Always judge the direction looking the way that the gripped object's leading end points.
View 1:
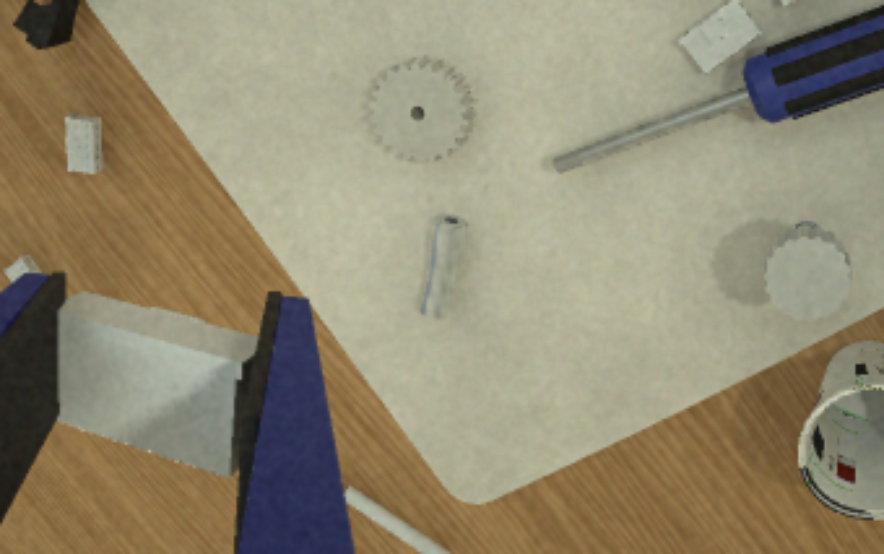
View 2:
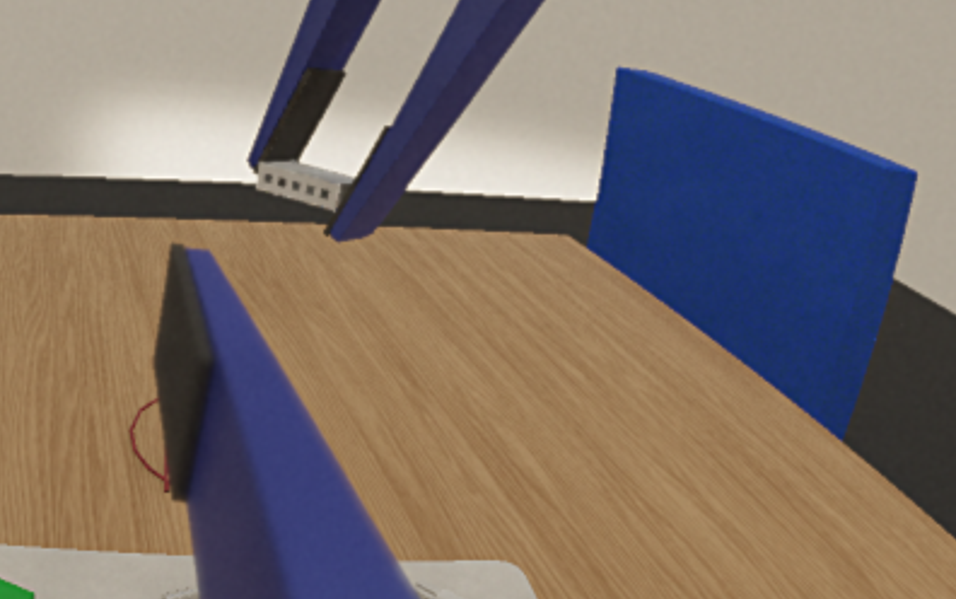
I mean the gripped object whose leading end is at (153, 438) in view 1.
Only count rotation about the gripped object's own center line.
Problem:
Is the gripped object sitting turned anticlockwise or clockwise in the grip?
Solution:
clockwise
